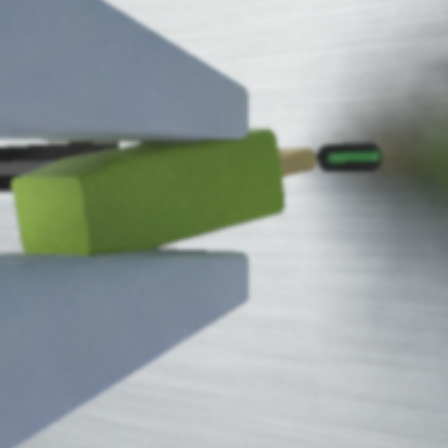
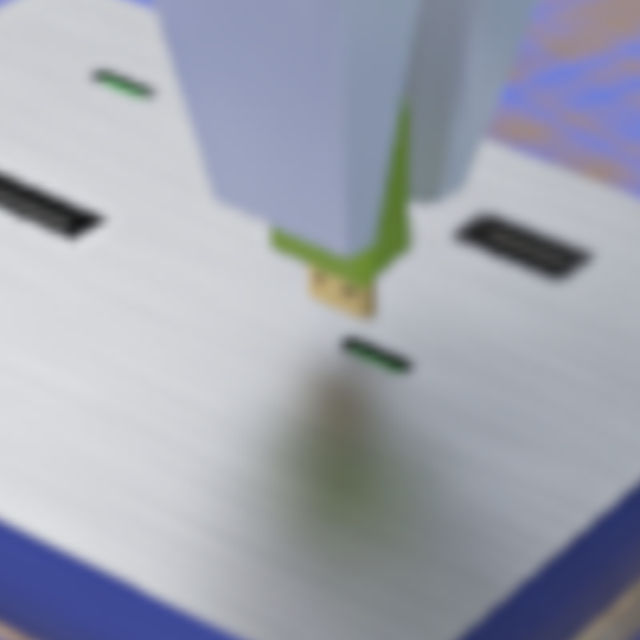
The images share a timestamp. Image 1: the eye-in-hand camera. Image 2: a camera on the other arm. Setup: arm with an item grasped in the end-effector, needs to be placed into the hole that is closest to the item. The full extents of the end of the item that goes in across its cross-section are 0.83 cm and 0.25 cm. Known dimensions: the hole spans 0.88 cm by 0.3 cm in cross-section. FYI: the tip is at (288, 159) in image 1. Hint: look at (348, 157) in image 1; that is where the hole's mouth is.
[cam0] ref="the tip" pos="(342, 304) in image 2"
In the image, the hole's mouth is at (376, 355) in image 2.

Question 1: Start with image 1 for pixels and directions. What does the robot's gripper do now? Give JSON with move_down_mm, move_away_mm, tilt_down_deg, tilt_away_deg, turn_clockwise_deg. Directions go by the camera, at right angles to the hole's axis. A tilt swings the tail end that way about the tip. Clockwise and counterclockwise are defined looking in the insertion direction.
{"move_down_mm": 0.5, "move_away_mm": -4.4, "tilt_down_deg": -5, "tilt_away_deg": 0, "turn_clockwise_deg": 0}
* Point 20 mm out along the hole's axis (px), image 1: (202, 173)
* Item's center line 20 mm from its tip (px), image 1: (139, 195)
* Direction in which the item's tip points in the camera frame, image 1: [0.75, -0.19, 0.63]
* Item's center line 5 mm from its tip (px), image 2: (340, 265)
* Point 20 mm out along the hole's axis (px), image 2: (381, 187)
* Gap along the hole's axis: 4.1 mm
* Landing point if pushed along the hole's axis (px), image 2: (341, 338)
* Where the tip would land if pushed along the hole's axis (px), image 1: (316, 156)
